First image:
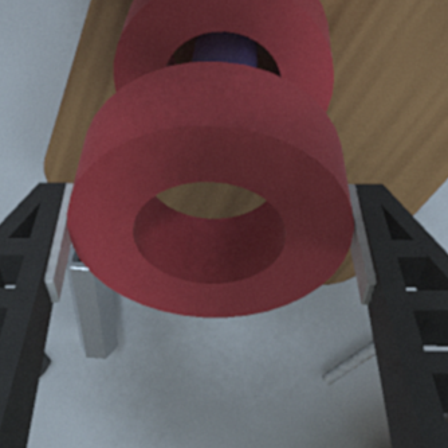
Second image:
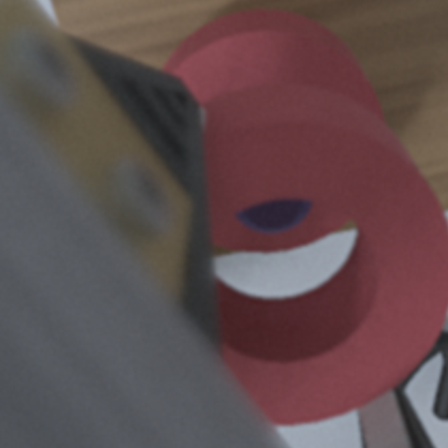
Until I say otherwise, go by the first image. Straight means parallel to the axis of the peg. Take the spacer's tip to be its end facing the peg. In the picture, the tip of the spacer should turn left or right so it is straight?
right
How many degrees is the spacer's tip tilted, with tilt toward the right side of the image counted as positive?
-2°
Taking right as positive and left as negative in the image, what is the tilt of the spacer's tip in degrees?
-2°
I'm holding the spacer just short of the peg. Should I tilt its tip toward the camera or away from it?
Away from the camera.
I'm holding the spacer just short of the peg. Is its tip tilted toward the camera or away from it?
Toward the camera.
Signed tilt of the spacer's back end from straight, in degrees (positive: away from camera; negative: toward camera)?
+2°
